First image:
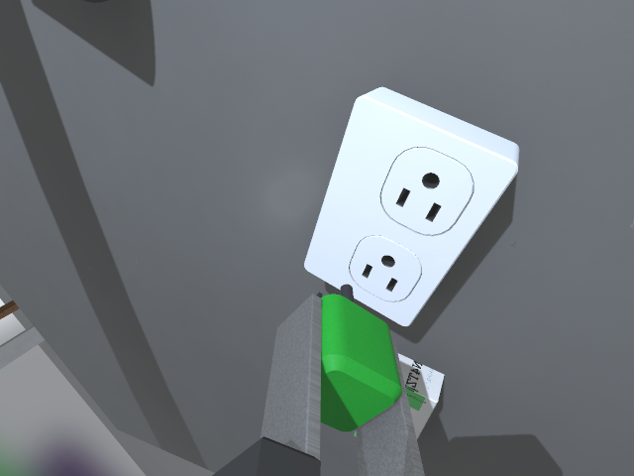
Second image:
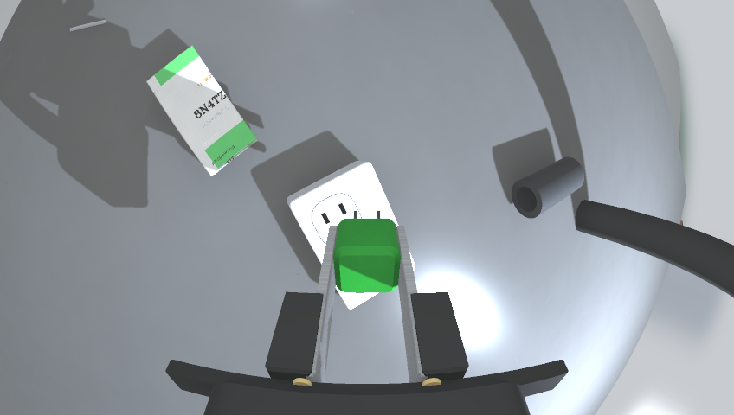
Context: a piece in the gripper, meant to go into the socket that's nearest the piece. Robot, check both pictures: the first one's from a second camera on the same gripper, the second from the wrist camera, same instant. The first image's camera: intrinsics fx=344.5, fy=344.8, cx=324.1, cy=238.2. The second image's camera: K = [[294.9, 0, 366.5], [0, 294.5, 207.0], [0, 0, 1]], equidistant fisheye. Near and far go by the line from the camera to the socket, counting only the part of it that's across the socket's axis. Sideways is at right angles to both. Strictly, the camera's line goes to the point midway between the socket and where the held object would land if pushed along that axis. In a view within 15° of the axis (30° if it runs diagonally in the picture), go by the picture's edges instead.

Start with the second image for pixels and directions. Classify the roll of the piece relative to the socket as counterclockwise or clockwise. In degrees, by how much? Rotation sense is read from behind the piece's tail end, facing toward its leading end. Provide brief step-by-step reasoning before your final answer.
Across its leading end, its midline runs from [354, 223] to [379, 223]
Matched to the socket, that would run from [355, 227] to [378, 219]
So it's rolled about 22° clockwise
So: 22 deg clockwise
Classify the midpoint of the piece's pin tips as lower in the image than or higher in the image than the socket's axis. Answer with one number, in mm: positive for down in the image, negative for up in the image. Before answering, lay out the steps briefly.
Leading end at [366, 223], socket at [337, 220]
Gap along the axis ≈ 29.1 mm
Pushed straight in, it lands at [351, 213]
Its miss has a component of 5.8 px up in the image
Scale that way ≈ 1.49 px/mm
Offset = 5.8 / 1.49 = 3.9 mm
So: -3.9
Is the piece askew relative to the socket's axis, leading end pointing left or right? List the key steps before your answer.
Leading end at [366, 223]
30 mm back along its center line: [366, 255]
If it were straight, that would be at [388, 237]
The difference has a component of 19.3 px left
At about 1.94 px/mm, that's 19.3 / 1.94 = 9.9 mm
Its tail end leans asin(9.9 / 30) = 19° that way, so its leading end points right
So: Right
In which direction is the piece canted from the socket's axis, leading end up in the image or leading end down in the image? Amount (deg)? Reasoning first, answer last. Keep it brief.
Leading end at [366, 223]
30 mm back along its center line: [366, 255]
If it were straight, that would be at [388, 237]
The difference has a component of 17.8 px down in the image
At about 1.98 px/mm, that's 17.8 / 1.98 = 9.0 mm
Its tail end leans asin(9.0 / 30) = 17° that way, so its leading end points up in the image
So: 17 deg up
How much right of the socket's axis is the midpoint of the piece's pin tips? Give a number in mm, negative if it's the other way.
+9.7
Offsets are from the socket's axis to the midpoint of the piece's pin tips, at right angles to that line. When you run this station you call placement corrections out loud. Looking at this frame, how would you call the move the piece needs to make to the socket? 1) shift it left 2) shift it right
1
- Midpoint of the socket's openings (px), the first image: [383, 270]
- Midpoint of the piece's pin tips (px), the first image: [336, 297]
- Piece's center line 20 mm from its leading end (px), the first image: [338, 336]
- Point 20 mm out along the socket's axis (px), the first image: [367, 297]
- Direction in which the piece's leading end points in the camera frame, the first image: [0.00, -0.54, 0.84]
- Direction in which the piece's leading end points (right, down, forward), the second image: [0.00, -0.47, 0.88]
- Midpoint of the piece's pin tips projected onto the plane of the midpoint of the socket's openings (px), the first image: [363, 258]
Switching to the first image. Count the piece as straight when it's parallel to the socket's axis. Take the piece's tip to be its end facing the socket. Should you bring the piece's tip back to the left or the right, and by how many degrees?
The right, 25°
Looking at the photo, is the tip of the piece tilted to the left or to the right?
To the left.
